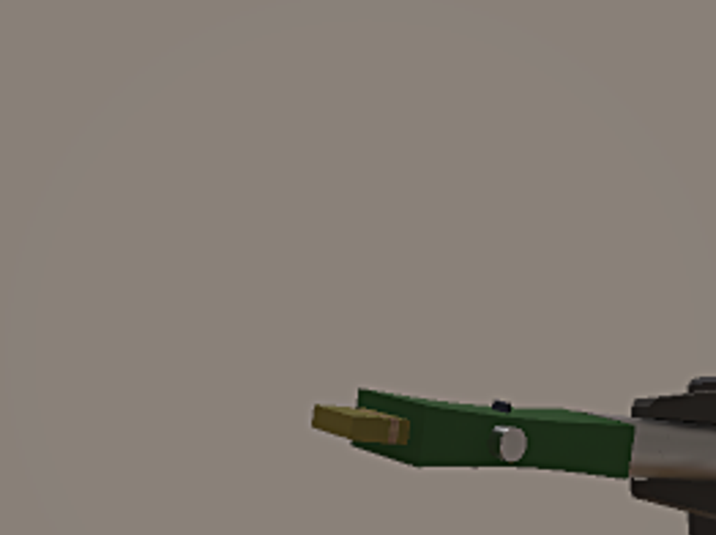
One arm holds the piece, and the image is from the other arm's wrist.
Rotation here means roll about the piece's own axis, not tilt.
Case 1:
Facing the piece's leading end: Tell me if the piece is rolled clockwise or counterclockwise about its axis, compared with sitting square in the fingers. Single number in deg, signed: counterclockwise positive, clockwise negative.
-10
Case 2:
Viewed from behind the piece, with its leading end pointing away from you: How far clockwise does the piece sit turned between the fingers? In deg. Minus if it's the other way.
-10
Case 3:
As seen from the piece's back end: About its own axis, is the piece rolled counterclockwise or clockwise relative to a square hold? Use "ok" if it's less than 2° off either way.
counterclockwise
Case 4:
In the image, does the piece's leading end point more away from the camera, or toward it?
toward
